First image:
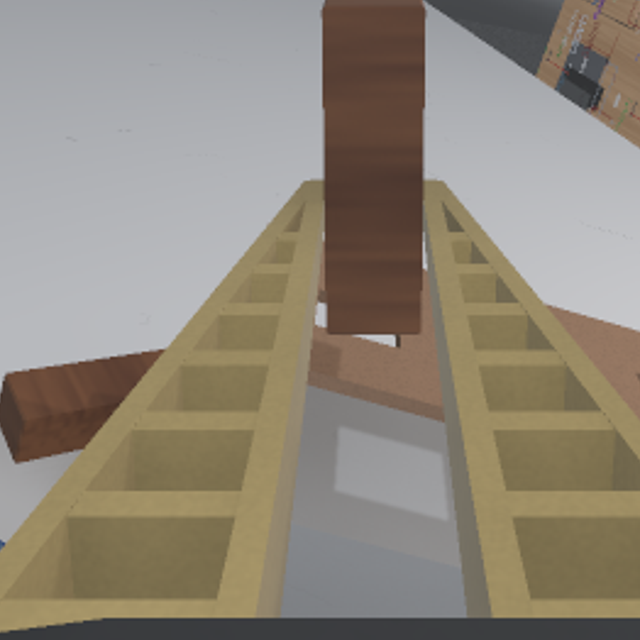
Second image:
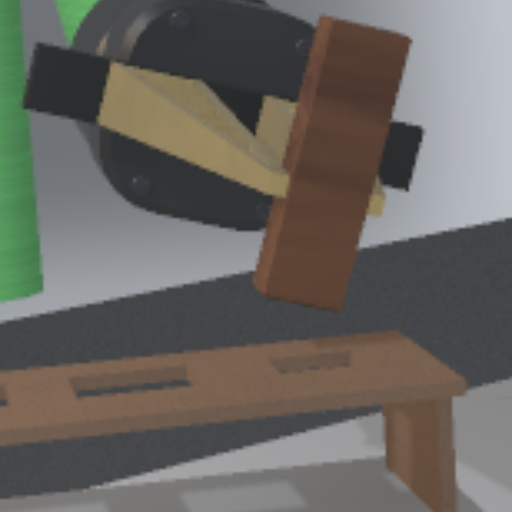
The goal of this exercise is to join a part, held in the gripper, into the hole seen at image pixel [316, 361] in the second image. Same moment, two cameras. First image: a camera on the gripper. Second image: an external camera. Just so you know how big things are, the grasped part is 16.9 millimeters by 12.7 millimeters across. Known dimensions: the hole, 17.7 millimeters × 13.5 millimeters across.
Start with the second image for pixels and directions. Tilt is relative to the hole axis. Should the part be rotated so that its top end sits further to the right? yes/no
no
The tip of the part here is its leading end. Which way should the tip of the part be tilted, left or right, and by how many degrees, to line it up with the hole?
Right, 18 degrees
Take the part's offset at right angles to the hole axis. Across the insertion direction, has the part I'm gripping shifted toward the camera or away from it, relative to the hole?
It has shifted away from the camera.
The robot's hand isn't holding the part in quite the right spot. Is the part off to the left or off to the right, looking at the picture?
It's off to the left.
